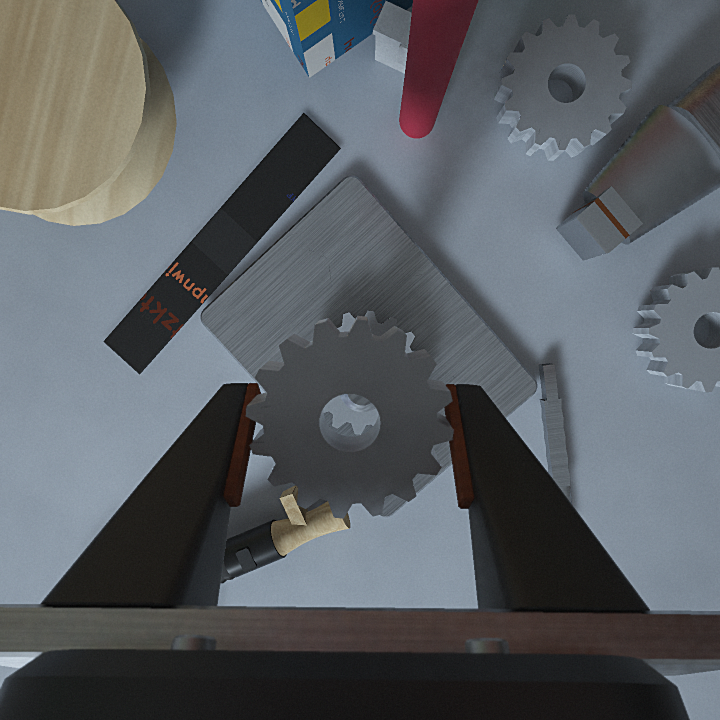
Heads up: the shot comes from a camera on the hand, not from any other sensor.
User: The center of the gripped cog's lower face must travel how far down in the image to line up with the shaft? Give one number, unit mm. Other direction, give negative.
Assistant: -3
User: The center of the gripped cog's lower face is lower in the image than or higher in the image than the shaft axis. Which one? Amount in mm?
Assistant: lower, 3 mm
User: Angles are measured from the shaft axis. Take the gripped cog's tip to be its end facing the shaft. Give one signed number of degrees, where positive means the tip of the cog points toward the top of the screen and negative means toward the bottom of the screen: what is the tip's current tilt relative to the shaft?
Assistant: 6
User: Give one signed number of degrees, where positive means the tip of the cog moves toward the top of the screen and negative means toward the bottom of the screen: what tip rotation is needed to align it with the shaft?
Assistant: -6
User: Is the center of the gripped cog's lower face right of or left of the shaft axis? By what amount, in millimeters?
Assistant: left, 2 mm
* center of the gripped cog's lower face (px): (351, 410)
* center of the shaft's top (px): (362, 390)
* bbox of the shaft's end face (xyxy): [346, 374, 378, 405]
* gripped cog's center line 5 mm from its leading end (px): (350, 417)
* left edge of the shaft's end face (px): (346, 390)
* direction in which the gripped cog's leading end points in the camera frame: [0.01, -0.18, 0.98]
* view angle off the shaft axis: 9°
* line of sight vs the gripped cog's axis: 17°
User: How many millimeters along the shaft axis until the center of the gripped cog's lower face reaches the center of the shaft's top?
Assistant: Can't tell exactly when looking along the axis: probably 8 to 19 mm. A side view would settle it.
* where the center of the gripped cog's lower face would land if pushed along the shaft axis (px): (353, 401)
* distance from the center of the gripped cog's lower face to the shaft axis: 4 mm
